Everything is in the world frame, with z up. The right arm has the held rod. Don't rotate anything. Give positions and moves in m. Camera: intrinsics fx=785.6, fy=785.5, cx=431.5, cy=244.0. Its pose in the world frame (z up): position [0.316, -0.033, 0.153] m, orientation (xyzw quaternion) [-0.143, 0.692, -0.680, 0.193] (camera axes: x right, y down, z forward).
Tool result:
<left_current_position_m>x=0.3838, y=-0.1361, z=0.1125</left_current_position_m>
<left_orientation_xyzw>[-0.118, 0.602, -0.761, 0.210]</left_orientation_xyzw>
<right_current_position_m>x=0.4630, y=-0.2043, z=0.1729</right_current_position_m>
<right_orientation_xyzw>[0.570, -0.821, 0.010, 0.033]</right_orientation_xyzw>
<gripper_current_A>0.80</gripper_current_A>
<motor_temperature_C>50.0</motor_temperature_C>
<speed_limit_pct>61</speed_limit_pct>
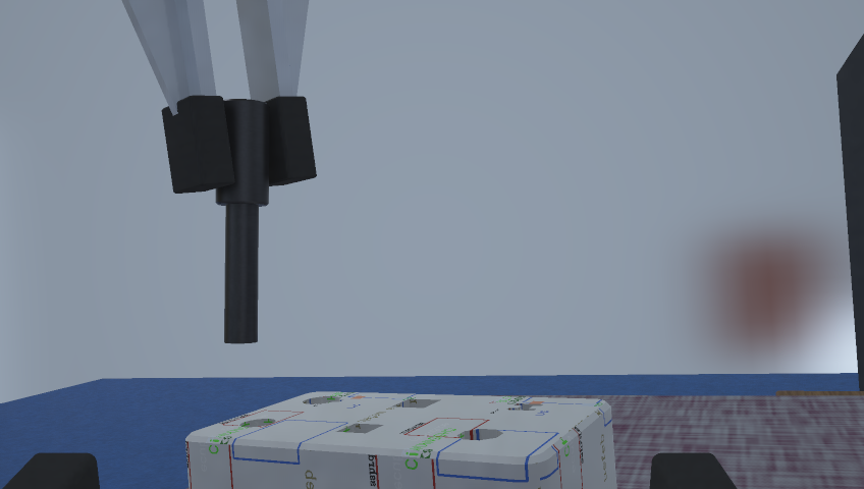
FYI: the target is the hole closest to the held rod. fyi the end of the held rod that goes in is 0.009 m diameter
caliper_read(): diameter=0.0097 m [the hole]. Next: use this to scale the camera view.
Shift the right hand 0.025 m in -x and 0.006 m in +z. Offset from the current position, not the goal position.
x=-0.0250, y=0.0000, z=0.0060
